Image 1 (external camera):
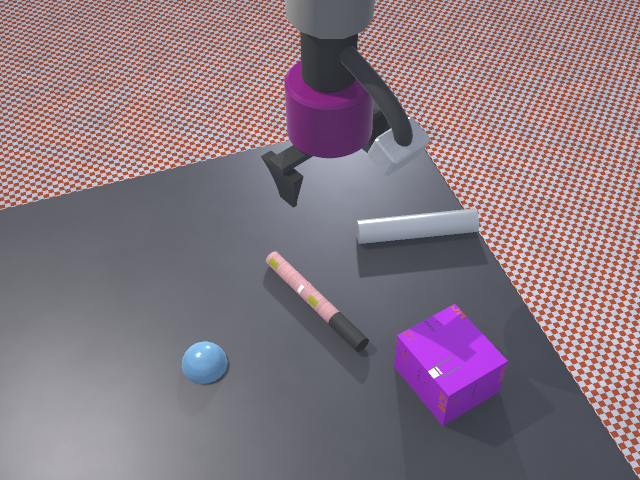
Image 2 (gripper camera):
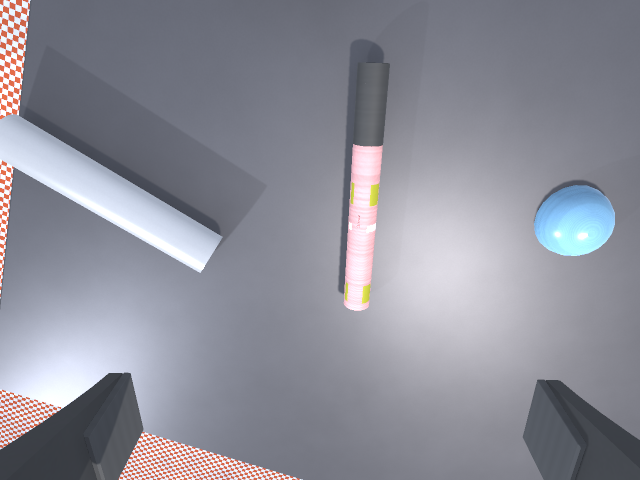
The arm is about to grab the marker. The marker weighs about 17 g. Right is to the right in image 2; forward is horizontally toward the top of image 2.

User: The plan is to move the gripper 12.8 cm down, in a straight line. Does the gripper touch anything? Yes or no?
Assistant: No
